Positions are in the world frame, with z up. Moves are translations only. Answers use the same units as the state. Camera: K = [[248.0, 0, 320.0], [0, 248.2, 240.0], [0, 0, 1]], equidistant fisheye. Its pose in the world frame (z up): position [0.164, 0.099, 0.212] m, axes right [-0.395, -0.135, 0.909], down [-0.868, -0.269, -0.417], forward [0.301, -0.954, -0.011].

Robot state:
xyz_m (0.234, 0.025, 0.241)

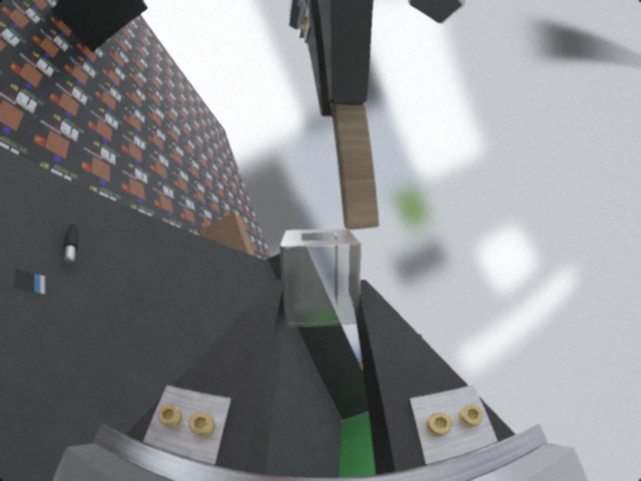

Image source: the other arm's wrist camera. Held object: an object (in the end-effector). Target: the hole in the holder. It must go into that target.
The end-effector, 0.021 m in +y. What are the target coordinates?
(0.234, 0.046, 0.241)
